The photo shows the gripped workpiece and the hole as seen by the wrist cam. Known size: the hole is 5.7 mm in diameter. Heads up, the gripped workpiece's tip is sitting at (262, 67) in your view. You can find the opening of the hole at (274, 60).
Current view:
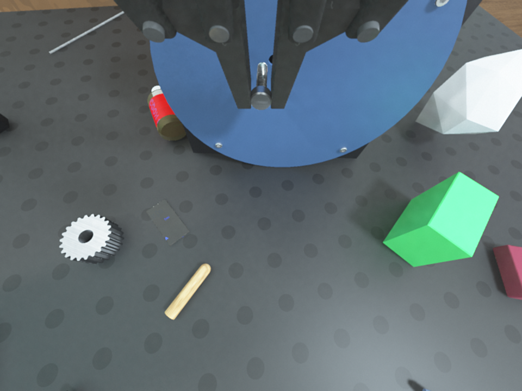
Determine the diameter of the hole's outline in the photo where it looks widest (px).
12 px
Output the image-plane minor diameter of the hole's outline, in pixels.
11 px
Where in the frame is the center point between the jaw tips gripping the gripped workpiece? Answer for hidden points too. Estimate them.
(260, 92)
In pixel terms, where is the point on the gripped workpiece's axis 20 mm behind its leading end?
(260, 96)
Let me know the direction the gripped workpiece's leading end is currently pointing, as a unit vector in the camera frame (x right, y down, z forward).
[0.04, -0.91, 0.42]
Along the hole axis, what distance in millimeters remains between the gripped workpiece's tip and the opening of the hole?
5.3 mm
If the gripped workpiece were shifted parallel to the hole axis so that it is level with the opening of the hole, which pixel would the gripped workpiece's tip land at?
(262, 60)
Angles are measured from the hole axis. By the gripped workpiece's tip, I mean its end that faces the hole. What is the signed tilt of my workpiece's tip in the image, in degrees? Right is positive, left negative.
2°
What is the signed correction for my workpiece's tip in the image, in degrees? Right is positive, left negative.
-2°
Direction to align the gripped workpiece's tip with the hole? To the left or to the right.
Right
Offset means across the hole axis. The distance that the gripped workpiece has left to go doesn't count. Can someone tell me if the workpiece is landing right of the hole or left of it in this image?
It's landing left of it.
